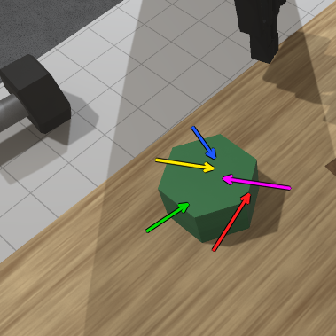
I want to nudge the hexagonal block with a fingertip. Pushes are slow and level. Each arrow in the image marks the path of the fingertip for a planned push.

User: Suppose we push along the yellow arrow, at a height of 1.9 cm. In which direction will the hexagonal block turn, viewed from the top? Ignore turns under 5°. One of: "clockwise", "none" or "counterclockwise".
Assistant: clockwise
